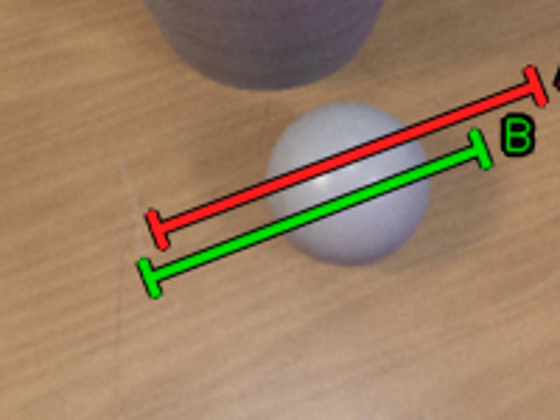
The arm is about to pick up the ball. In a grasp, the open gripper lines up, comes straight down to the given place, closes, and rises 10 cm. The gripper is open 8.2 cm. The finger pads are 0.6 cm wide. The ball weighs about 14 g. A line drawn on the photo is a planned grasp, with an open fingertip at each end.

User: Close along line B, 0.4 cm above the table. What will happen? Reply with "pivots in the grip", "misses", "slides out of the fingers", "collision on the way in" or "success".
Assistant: success
